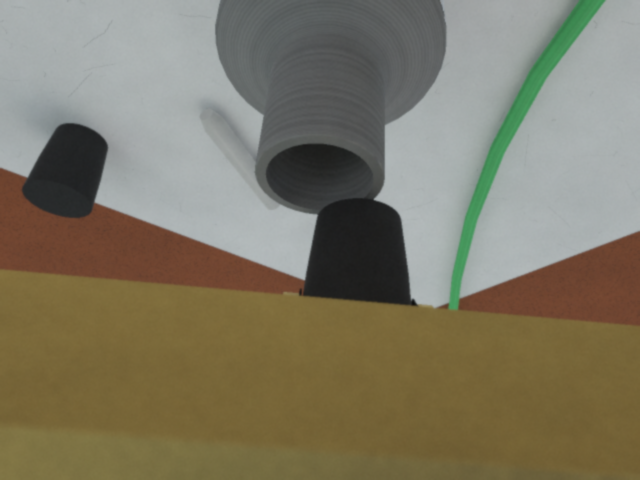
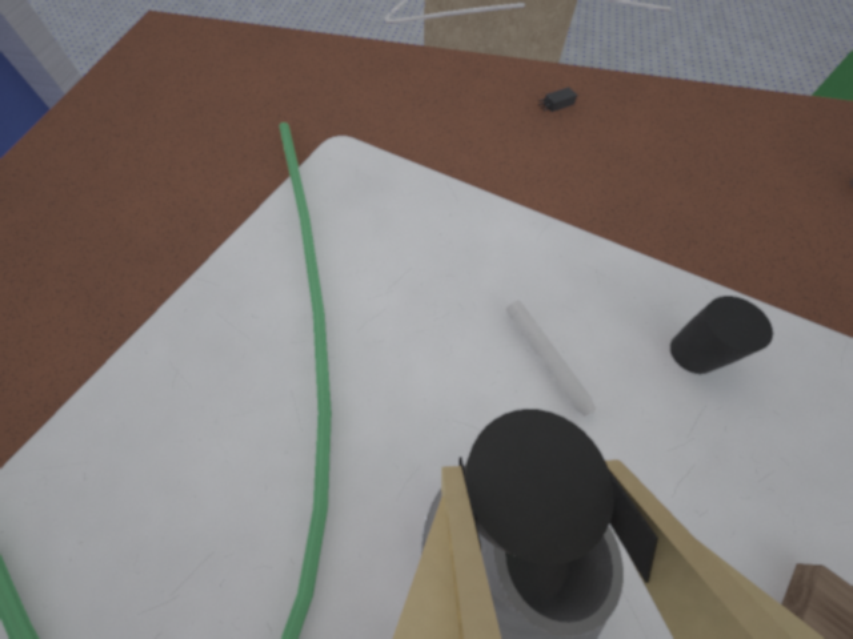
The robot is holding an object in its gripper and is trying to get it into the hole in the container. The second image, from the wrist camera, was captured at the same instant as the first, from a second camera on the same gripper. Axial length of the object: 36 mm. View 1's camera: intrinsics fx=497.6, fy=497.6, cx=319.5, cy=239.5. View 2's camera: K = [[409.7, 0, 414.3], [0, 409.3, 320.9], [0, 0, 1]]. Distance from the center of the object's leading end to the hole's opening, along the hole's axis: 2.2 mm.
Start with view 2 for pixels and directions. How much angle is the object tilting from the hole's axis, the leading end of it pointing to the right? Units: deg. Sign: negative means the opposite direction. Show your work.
Leading end at (504, 495)
30 mm back along its center line: (531, 483)
If it were straight, that would be at (531, 483)
The difference has a component of 0.0 px to the right
At about 4.62 px/mm, that's 0.0 / 4.62 = 0.0 mm
Its back end leans asin(0.0 / 30) = 0° that way
Answer: 0
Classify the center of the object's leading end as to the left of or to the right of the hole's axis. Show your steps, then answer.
Leading end at (504, 495), hole at (558, 557)
Gap along the axis ≈ 2.2 mm
Pushed straight in, it lands at (503, 496)
Its miss has a component of 48.0 px to the left
Scale that way ≈ 3.6 px/mm
Offset = 48.0 / 3.6 = 13.3 mm
Answer: left
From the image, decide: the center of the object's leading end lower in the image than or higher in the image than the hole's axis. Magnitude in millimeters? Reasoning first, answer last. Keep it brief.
Leading end at (504, 495), hole at (558, 557)
Gap along the axis ≈ 2.2 mm
Pushed straight in, it lands at (503, 496)
Its miss has a component of 61.4 px toward the top of the picture
Scale that way ≈ 4.05 px/mm
Offset = 61.4 / 4.05 = 15.2 mm
Answer: higher, 15.2 mm
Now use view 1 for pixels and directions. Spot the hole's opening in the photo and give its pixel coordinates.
(319, 179)
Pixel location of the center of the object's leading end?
(358, 222)
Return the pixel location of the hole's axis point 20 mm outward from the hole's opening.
(314, 244)
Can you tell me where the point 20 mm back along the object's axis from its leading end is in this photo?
(356, 284)
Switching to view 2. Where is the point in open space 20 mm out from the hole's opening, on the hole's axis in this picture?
(586, 561)
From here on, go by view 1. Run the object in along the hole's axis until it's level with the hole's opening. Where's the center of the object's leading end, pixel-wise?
(358, 216)
